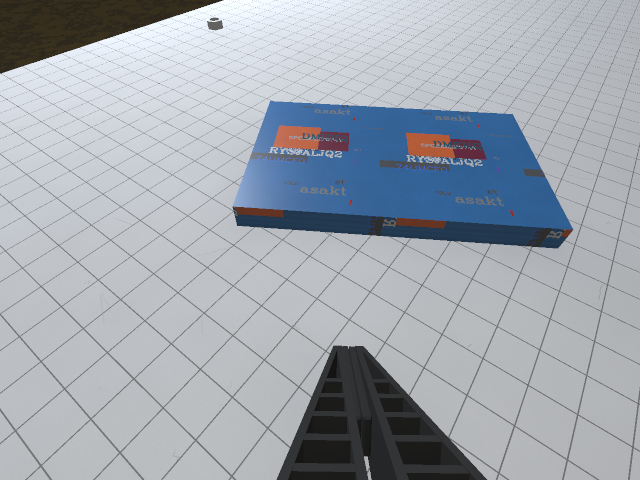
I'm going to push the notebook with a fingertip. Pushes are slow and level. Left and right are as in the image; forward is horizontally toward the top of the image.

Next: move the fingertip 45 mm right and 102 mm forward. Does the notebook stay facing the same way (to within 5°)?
No

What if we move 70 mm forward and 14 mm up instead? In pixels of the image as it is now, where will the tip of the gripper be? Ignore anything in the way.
(341, 184)

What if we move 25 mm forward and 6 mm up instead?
(345, 284)
